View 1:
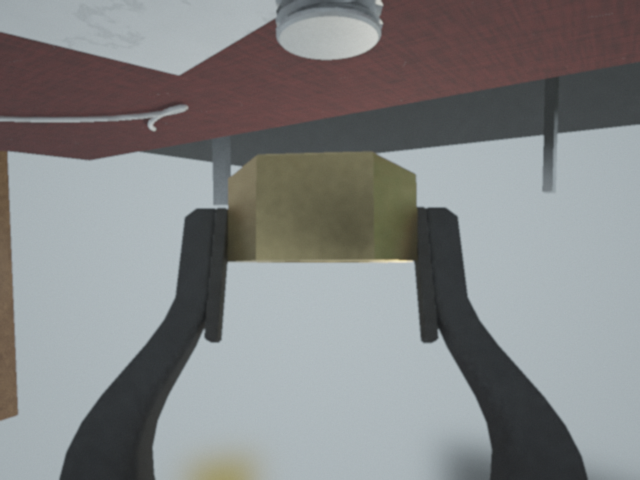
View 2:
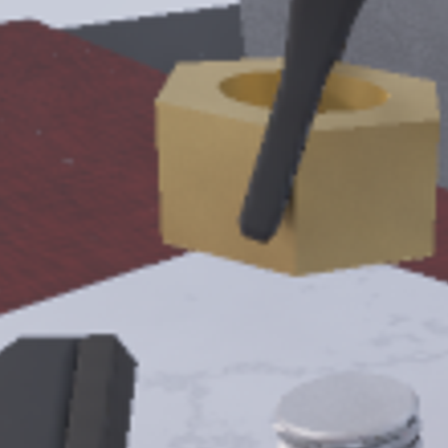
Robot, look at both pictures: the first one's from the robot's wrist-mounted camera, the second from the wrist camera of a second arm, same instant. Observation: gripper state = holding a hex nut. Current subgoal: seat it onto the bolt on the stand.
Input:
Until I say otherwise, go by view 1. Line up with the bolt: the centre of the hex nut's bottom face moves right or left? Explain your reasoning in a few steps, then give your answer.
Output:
Leading end at [320, 175], bolt at [328, 40]
Gap along the axis ≈ 24.4 mm
Pushed straight on, it lands at [320, 47]
Its miss has a component of 8.2 px left
Scale that way ≈ 5.29 px/mm
Offset = 8.2 / 5.29 = 1.6 mm
Final answer: Right
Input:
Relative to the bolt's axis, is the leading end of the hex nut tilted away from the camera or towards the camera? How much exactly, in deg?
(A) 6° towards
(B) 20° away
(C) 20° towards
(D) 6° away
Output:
D
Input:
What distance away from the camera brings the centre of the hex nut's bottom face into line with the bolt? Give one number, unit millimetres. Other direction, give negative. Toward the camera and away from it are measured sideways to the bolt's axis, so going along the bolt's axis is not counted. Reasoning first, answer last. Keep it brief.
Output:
View 1: leading end at [320, 175], bolt at [328, 40]
View 2: leading end at [303, 225], bolt at [346, 401]
Let g be the gap along the axis, d the offset away from view 1's camera, and s the offset to the right in view 1
s ≈ -1.5 mm
In view 1 it looks 23.7 mm out along the axis: 0.92 g + 0.39 d = 23.7
In view 2 it looks -3.0 mm across the axis (right is positive): -0.99 d - 0.12 s = -3.0
Solving: g = 24.4 mm, d = 3.2 mm
Final answer: -3.2
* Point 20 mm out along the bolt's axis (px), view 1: [328, 149]
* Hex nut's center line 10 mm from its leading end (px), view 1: [320, 225]
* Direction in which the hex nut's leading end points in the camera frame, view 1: [0.00, -1.00, 0.06]
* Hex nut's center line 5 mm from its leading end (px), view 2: [303, 186]
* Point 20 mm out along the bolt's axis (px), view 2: [331, 261]
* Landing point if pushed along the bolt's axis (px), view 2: [323, 397]
